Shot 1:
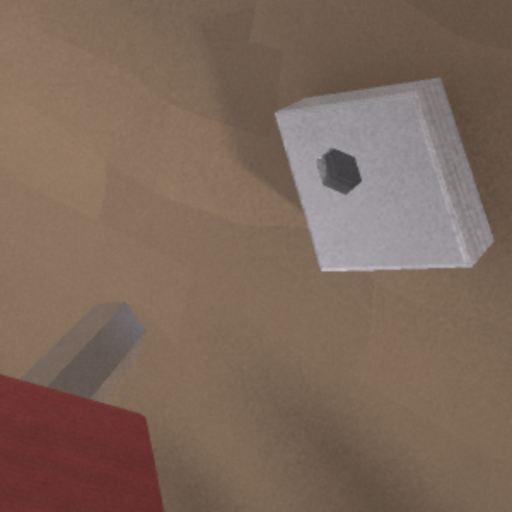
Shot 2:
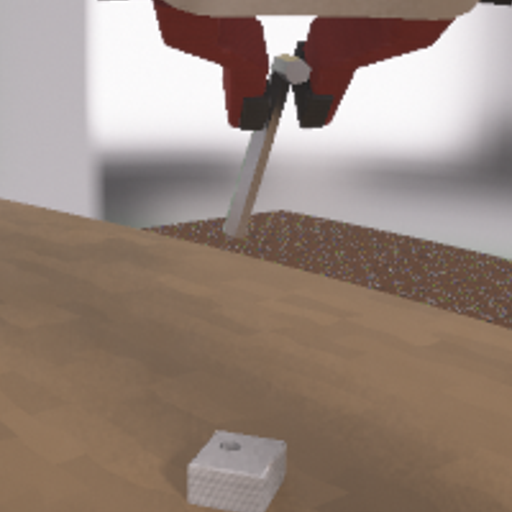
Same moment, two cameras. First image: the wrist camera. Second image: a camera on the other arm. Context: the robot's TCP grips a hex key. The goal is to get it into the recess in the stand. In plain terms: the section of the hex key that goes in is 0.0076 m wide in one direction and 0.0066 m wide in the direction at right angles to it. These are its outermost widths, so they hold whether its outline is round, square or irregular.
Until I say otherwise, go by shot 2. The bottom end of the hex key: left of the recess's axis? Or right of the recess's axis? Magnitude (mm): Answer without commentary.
0.4 mm left

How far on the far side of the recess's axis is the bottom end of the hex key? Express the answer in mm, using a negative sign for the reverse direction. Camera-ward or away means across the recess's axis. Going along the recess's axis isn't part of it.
-1.2

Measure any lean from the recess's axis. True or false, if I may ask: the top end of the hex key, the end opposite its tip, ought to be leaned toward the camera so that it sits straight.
False

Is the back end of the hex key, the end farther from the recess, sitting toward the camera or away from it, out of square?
Toward the camera

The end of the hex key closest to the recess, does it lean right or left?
It leans left.
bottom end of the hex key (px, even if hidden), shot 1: (117, 329)
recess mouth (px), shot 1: (338, 171)
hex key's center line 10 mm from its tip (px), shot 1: (91, 359)
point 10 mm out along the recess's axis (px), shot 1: (317, 185)
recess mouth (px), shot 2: (230, 446)
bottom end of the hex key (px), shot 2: (232, 235)
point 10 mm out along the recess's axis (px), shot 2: (231, 420)
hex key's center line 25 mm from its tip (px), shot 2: (255, 161)
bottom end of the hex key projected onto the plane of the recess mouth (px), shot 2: (229, 447)
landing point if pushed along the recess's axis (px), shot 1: (340, 178)
